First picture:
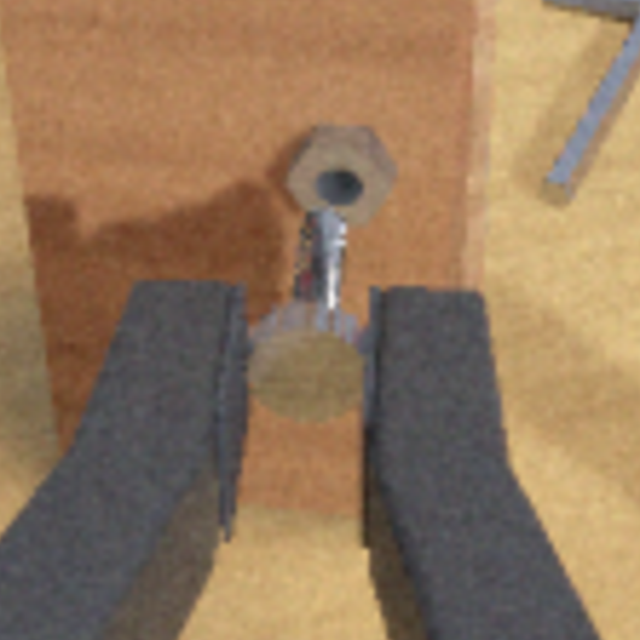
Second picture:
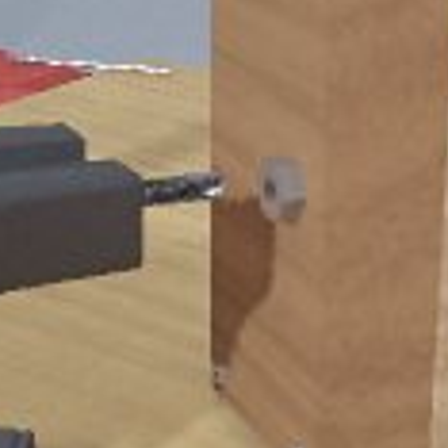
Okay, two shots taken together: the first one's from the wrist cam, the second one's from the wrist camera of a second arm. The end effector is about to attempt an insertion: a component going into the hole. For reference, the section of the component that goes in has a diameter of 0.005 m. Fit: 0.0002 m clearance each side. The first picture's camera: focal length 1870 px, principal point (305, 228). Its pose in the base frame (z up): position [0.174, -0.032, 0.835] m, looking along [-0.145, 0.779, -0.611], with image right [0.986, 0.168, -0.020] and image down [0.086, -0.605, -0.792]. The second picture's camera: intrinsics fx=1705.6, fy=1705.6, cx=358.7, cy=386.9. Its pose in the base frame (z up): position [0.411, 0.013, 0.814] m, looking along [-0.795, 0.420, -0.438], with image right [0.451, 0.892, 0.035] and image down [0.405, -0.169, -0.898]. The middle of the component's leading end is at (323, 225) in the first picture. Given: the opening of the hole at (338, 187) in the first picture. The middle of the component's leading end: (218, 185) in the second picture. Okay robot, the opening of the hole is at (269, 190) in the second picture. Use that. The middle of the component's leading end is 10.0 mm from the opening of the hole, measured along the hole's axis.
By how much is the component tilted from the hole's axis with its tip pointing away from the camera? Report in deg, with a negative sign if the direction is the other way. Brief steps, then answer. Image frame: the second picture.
If it were straight, the component would be seen about 69° from end-on
It's seen about 62° from end-on
Its tail end leans 69 - 62 = 7° towards the camera, so its tip points away from the camera
Final answer: 7

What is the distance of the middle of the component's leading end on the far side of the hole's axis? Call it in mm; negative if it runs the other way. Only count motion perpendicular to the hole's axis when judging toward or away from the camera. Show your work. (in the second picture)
The second picture: tip at (218, 185), hole at (269, 190)
The first picture: tip at (323, 225), hole at (338, 187)
Let g be the gap along the axis, d the offset away from the second picture's camera, and s the offset downward in the second picture
s ≈ -2.1 mm
In the second picture it looks 8.9 mm out along the axis: 0.92 g + 0.39 d = 8.9
In the first picture it looks -0.5 mm across the axis (right is positive): -0.84 d + 0.55 s = -0.5
Solving: g = 10.0 mm, d = -0.8 mm
Final answer: -0.8
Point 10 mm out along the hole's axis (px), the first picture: (324, 241)
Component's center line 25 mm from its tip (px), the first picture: (307, 373)
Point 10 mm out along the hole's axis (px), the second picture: (217, 197)
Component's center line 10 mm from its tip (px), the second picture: (166, 191)
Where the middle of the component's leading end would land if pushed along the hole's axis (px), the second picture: (270, 178)
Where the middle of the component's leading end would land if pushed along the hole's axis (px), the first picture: (338, 170)
